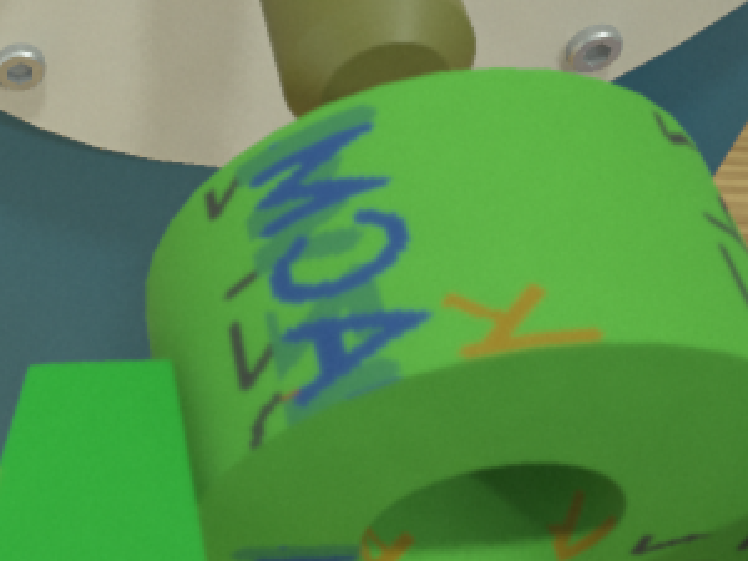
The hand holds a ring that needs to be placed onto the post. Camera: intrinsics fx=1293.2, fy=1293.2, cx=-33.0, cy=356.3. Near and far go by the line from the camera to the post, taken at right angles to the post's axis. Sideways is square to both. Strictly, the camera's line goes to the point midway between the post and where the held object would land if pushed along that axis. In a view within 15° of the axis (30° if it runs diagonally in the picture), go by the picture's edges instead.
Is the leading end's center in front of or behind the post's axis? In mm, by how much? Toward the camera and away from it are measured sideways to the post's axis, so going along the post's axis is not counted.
behind, 0.6 mm
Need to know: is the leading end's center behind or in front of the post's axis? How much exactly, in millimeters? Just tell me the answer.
behind, 0.6 mm
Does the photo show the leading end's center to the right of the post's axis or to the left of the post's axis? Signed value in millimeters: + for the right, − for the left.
-1.4
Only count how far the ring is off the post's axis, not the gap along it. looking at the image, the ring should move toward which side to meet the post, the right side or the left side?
the right side
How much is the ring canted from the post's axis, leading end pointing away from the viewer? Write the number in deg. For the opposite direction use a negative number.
0.0
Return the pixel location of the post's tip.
(384, 91)
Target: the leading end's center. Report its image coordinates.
(413, 271)
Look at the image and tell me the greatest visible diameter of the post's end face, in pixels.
134 px
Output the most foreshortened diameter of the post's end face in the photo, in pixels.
88 px
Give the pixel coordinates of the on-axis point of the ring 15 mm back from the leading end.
(483, 508)
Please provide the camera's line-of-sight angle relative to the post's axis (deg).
45.2 deg
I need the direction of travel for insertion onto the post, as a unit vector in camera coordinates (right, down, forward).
[-0.02, -0.80, 0.60]
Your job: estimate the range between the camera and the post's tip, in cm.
8.4 cm
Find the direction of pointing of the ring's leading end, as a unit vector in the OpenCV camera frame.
[-0.02, -0.80, 0.60]
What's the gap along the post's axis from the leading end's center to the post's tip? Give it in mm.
13.3 mm
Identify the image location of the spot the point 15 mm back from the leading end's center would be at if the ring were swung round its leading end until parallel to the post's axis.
(483, 508)
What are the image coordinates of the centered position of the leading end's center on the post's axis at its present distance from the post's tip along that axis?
(437, 257)
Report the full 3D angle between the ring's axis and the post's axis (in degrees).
0.0 deg
